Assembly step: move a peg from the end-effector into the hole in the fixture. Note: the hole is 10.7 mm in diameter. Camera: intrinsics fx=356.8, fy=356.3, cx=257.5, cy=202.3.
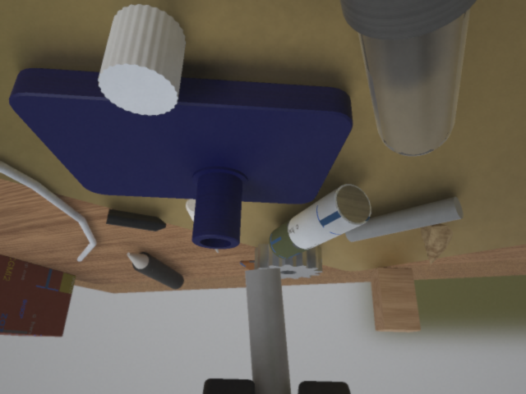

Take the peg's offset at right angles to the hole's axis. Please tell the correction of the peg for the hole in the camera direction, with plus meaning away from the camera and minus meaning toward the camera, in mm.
+15.4 mm
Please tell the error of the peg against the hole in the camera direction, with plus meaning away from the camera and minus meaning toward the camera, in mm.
-15.4 mm
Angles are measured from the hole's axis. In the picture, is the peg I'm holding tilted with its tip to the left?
Yes
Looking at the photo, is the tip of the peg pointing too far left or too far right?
It's pointing too far left.
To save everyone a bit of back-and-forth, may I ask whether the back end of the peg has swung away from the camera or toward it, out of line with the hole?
Away
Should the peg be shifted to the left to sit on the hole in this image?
Yes
